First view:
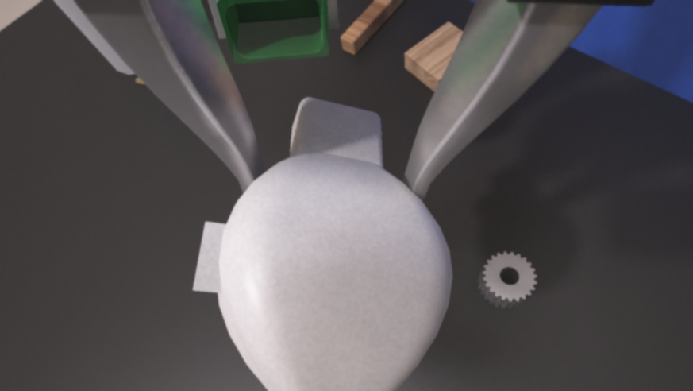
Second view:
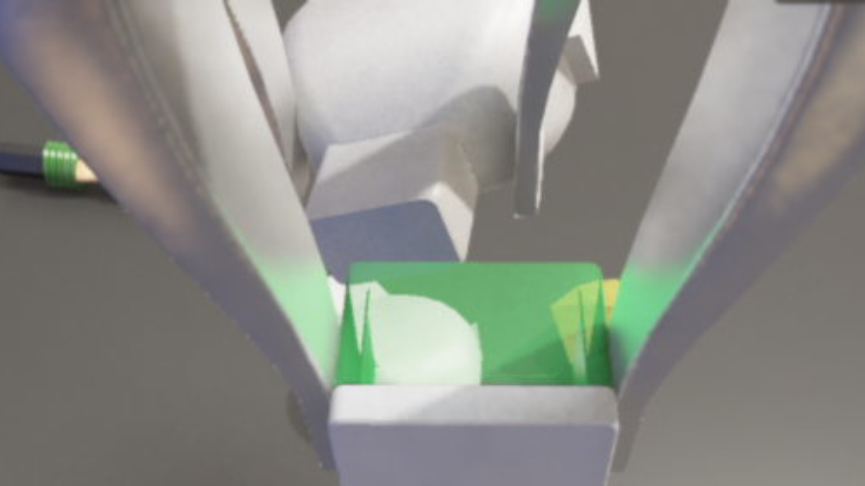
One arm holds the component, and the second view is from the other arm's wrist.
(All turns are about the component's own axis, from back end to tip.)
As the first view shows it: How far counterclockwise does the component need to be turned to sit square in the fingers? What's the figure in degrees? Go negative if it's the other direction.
17
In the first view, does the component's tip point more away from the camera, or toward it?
away
